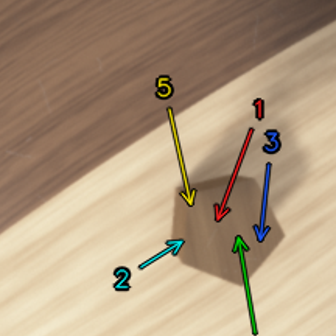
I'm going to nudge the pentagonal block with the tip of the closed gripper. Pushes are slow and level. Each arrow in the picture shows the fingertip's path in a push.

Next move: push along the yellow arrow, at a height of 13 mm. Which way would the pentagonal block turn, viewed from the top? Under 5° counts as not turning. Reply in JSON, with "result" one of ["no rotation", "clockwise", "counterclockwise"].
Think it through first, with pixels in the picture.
The push goes from (169, 109) to (190, 204).
In the picture, it goes mostly down.
The center of mass is at (221, 225).
The push's line passes left of the center of mass.
Pushing down, left of the center of mass, turns it counterclockwise.
Answer: {"result": "counterclockwise"}
